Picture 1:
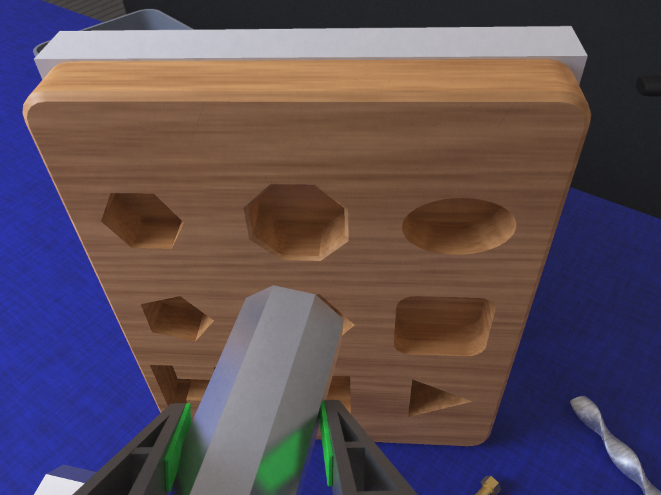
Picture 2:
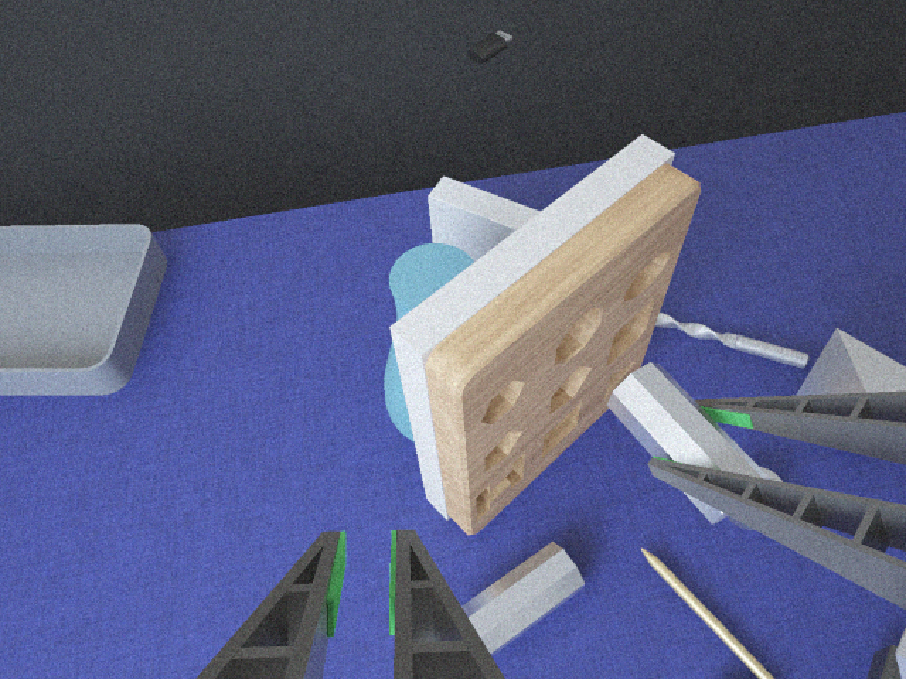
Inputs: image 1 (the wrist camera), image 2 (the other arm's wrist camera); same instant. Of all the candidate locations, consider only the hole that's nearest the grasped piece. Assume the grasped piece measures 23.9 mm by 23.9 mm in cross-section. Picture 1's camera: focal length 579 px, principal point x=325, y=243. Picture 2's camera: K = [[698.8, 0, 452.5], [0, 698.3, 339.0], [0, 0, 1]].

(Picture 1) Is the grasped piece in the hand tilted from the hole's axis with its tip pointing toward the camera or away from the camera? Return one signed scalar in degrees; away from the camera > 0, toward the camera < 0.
-3
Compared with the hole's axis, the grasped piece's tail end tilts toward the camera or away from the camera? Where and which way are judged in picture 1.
Away
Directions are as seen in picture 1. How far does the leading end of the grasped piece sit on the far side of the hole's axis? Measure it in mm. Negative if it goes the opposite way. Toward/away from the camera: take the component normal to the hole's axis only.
6.5
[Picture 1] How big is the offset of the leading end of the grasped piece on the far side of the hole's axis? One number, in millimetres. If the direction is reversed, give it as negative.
6.5
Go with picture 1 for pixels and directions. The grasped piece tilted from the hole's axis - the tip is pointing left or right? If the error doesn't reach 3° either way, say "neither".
Right
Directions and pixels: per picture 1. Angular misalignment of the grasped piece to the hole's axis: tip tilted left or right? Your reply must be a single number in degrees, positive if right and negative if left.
9
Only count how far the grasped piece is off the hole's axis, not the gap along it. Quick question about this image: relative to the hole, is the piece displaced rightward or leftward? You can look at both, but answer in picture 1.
It's displaced rightward.
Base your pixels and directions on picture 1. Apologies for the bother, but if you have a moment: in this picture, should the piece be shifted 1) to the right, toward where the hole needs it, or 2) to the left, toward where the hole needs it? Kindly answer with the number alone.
2
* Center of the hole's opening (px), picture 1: x=296, y=224
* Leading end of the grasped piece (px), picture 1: x=294, y=321
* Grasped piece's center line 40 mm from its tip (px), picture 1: x=237, y=483
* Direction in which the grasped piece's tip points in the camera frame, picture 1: [0.24, -0.70, 0.68]
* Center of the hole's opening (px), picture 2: x=579, y=336
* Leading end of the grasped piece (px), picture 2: x=632, y=384
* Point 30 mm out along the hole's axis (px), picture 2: x=639, y=383
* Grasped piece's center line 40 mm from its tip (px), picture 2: x=707, y=464
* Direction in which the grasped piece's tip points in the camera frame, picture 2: [-0.55, -0.69, 0.47]
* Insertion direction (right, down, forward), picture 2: [-0.68, -0.59, 0.43]
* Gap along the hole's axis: 26.9 mm
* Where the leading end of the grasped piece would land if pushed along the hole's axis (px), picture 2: x=580, y=343
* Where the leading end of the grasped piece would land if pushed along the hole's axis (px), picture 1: x=305, y=243
